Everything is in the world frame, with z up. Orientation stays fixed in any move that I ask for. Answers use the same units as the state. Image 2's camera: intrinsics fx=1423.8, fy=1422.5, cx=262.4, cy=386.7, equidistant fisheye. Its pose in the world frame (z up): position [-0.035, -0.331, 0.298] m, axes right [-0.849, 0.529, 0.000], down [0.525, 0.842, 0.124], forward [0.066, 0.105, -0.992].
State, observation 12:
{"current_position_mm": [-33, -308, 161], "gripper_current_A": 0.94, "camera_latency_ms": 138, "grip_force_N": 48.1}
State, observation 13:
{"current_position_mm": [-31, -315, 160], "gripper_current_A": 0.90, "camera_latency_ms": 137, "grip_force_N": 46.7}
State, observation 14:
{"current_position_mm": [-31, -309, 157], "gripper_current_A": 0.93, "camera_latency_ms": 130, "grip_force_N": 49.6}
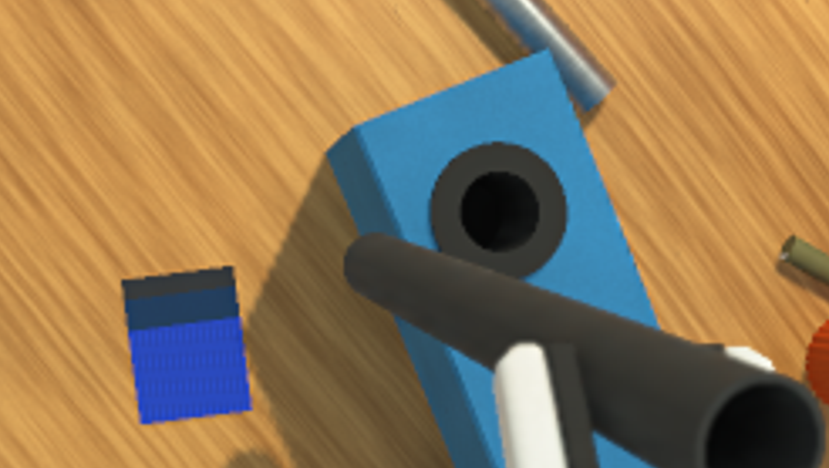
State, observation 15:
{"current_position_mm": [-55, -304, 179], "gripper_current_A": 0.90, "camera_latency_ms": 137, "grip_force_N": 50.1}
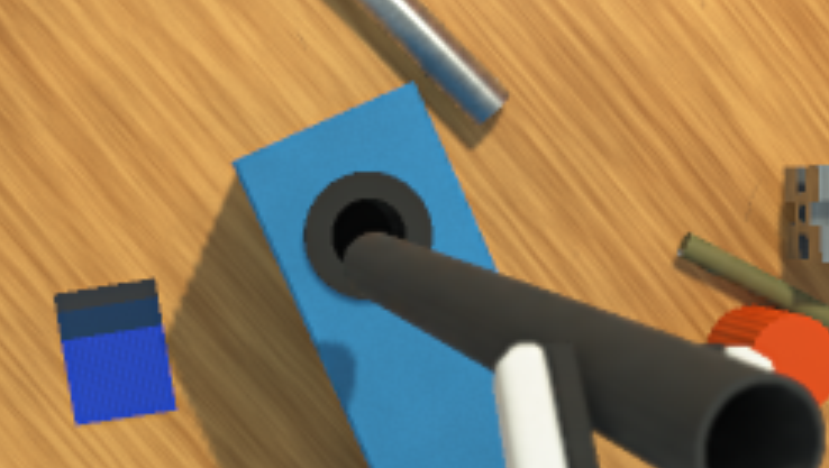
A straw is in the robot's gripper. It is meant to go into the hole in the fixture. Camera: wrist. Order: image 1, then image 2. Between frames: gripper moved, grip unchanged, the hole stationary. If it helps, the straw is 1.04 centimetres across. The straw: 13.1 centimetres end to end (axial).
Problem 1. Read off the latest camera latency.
137 ms
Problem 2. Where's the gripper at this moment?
[-55, -304, 179]
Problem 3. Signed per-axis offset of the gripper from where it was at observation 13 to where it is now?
[-24, 11, 19]
